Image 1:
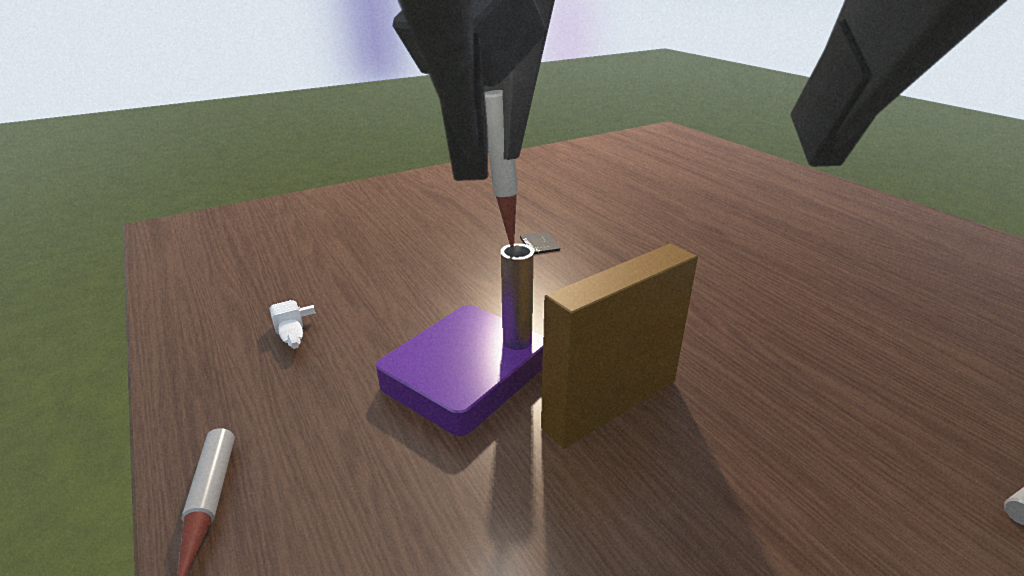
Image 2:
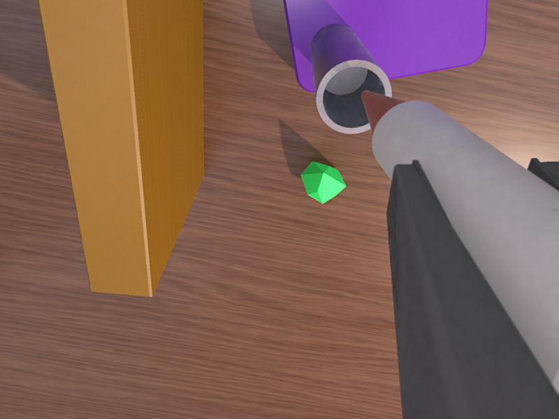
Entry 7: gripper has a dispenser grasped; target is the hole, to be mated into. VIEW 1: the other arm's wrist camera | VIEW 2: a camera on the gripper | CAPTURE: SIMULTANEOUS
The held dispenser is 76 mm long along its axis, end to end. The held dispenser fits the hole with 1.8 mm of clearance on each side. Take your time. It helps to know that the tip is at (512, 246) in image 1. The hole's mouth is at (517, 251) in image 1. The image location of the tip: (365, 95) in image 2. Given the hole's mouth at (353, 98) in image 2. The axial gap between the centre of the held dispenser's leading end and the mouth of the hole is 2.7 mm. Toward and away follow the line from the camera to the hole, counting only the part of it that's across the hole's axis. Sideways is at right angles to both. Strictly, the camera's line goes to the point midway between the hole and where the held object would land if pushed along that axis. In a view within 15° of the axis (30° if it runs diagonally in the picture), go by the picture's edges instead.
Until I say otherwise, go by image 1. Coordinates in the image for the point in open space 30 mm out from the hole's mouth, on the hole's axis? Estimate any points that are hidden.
(517, 196)
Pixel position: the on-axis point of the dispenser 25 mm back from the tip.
(506, 199)
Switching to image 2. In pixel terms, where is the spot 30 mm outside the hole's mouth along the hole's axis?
(374, 150)
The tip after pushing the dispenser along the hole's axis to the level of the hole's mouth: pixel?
(364, 91)
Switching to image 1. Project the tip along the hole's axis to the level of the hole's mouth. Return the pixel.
(512, 250)
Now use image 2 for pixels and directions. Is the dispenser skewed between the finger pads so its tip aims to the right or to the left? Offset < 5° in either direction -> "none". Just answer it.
none
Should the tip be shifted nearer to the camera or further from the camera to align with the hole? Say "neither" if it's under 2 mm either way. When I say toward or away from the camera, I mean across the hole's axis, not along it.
neither
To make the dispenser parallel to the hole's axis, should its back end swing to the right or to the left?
Left
